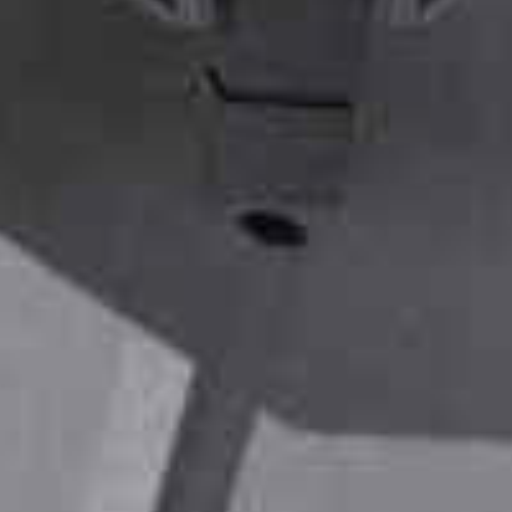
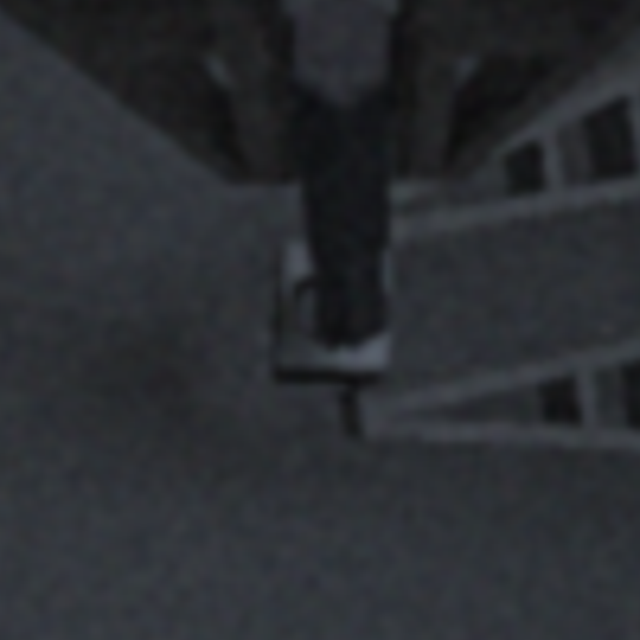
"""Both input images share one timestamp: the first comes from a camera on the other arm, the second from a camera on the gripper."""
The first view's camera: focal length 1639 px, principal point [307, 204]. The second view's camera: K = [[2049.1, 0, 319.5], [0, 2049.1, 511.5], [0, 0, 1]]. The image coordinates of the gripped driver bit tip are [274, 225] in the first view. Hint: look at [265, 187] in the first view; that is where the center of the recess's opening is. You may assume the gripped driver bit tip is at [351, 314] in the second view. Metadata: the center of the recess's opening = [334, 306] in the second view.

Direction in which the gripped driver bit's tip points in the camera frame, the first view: [0.27, -0.88, -0.39]
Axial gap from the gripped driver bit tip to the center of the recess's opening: 3.2 mm

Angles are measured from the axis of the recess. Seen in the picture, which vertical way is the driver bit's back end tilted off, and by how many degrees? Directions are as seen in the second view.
Up, 7°
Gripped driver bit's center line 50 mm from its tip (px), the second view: [345, 152]
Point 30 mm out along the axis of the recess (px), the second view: [352, 269]
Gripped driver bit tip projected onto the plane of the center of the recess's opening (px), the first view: [278, 193]
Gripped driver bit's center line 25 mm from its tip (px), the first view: [208, 449]

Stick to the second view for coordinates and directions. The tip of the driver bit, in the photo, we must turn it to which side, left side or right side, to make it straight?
left

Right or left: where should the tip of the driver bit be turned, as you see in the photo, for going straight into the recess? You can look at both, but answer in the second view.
left

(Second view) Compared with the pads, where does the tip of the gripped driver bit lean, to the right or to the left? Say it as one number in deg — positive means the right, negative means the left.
0

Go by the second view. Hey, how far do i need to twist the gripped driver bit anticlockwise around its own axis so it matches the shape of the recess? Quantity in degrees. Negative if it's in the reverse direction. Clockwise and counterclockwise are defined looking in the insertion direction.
-2
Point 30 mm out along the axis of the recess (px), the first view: [227, 469]

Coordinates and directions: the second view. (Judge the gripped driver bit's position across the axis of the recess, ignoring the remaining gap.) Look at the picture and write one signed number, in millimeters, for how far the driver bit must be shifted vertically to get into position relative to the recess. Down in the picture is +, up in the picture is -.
-1.1 mm

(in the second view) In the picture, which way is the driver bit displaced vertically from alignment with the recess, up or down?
Down
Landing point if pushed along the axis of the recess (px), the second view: [349, 317]

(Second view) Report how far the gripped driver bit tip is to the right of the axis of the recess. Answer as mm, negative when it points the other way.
1.4

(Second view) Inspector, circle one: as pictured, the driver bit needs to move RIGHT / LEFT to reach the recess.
Left
